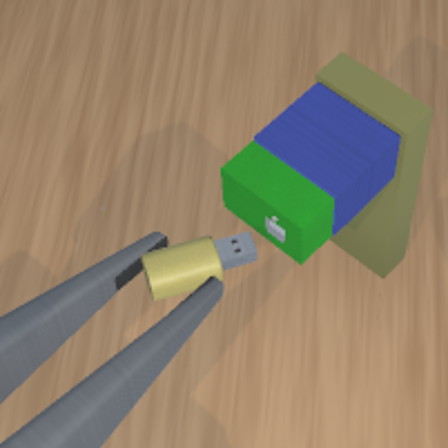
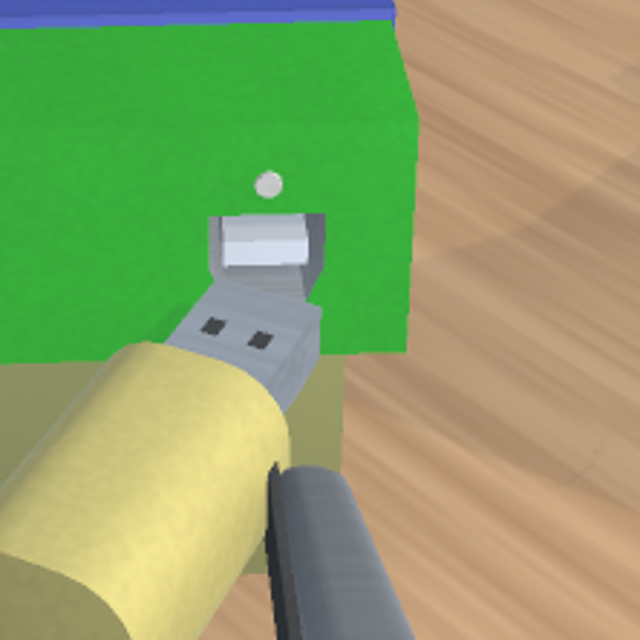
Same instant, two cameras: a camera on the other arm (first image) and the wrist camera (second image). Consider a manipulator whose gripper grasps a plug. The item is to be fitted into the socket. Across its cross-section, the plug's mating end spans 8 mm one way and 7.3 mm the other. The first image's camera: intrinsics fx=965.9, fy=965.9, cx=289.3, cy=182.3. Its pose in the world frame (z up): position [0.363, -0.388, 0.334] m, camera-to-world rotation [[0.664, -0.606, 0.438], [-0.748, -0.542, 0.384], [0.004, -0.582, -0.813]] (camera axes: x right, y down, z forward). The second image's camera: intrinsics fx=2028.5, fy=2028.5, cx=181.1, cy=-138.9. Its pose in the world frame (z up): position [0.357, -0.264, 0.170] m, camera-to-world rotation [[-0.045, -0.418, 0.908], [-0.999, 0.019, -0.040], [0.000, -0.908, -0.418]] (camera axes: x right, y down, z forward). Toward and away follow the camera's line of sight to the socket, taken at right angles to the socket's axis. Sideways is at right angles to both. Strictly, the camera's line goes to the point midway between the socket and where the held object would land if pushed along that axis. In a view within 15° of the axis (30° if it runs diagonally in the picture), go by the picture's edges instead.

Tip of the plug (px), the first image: [253, 247]
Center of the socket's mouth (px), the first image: [275, 230]
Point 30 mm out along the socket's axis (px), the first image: [208, 293]
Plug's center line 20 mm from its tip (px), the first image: [191, 265]
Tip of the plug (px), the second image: [268, 333]
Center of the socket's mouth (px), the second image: [266, 259]
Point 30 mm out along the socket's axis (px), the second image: [306, 546]
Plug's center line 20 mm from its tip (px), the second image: [143, 503]
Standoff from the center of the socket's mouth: 9 mm
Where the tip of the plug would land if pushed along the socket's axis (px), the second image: [258, 256]
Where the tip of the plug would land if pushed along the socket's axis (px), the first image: [273, 228]
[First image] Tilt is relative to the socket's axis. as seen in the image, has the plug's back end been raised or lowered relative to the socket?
it's been raised.
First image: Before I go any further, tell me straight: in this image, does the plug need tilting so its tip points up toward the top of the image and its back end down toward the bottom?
Yes
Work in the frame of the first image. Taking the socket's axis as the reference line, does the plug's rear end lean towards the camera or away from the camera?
Away
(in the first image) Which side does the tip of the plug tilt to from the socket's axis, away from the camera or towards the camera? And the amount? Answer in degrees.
10° towards
